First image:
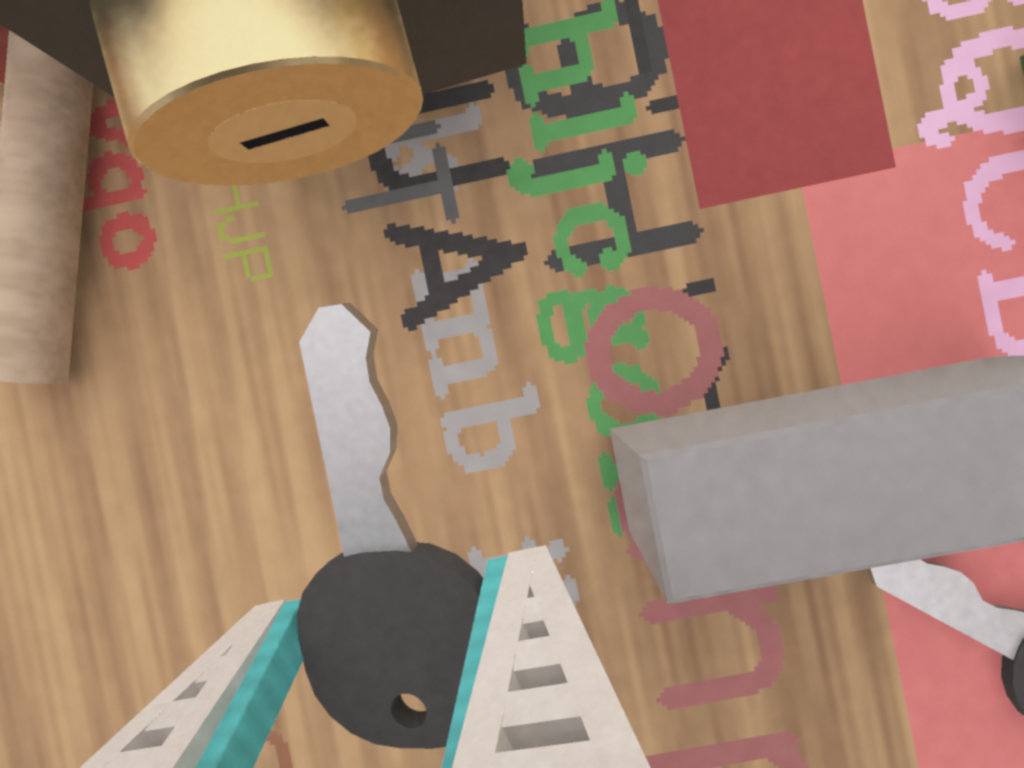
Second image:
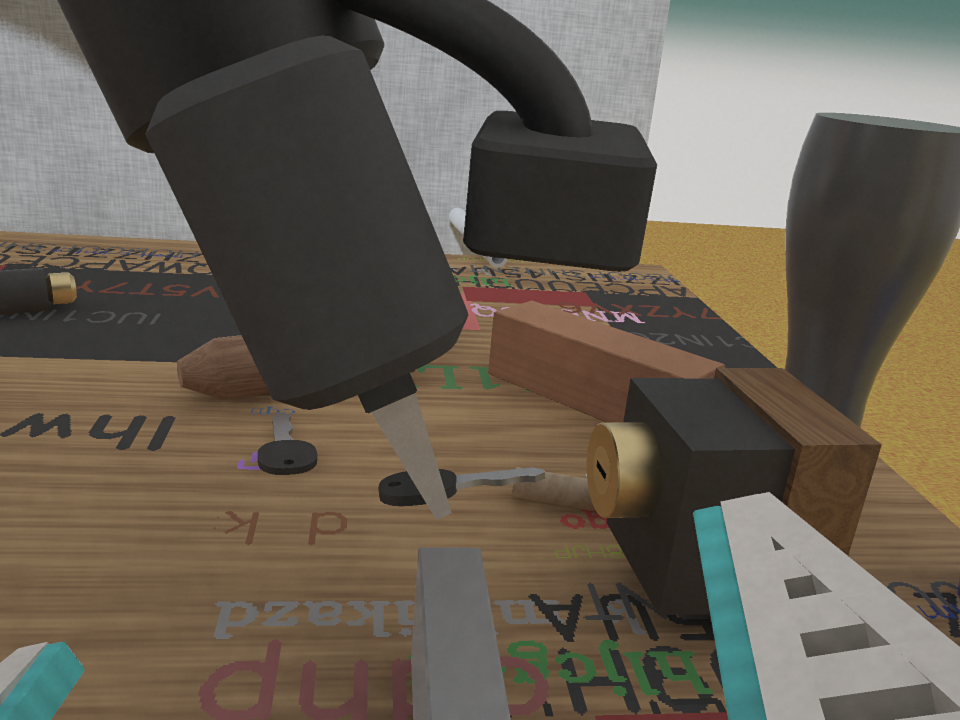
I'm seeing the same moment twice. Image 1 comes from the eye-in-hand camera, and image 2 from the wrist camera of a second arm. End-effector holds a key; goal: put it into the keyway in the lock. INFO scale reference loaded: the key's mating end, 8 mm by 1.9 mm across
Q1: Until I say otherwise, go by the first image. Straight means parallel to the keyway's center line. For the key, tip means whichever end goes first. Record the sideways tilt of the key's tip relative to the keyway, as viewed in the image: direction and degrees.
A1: Right, 4°
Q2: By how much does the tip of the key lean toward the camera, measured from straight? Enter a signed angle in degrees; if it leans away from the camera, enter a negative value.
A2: 11°
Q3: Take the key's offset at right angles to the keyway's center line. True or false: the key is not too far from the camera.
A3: False
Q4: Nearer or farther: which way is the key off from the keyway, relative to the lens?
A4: Farther
